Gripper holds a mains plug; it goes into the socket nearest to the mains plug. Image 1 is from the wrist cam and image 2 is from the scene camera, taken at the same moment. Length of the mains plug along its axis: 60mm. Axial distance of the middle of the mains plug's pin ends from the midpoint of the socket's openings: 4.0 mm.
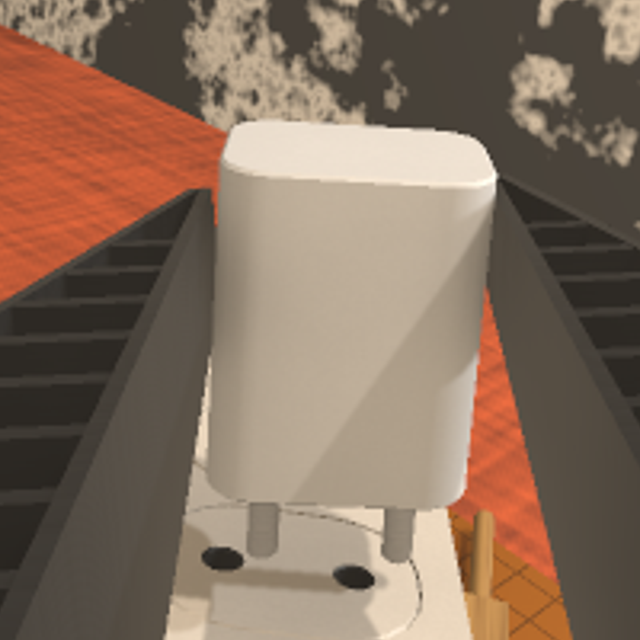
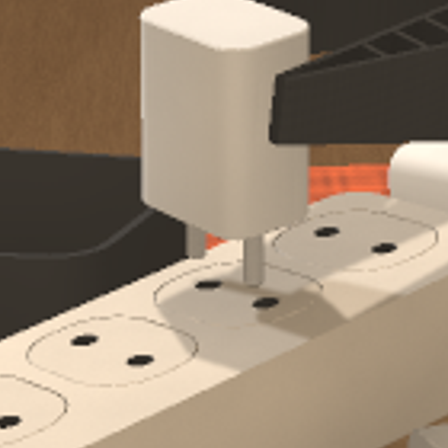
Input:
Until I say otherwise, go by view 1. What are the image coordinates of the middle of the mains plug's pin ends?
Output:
(329, 554)

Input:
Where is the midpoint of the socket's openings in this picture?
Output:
(288, 567)

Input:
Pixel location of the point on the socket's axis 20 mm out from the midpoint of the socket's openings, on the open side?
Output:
(313, 439)

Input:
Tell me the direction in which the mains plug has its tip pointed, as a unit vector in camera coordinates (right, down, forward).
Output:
[-0.08, 0.97, 0.24]

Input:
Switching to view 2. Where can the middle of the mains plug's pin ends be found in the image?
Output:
(225, 269)

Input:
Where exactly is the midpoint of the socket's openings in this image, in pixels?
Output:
(237, 293)

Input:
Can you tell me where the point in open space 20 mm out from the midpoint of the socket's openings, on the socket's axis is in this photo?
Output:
(226, 210)

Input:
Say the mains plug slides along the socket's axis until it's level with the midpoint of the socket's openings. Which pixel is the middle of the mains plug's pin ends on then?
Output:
(227, 286)

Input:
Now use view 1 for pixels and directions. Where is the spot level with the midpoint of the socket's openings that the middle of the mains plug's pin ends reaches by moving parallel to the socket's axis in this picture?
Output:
(324, 579)

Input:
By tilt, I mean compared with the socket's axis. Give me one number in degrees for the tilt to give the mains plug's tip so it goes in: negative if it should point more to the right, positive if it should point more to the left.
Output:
+6°

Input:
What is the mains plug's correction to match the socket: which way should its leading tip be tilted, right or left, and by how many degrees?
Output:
Left, 6 degrees

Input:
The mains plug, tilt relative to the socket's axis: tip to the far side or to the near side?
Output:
Far side

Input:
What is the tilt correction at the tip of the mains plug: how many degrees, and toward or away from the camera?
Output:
4° toward the camera

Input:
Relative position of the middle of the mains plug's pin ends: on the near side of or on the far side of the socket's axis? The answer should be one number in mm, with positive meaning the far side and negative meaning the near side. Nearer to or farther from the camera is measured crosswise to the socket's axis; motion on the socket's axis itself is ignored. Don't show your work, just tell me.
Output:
-1.2

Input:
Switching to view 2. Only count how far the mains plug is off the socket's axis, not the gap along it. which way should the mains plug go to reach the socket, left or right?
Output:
right
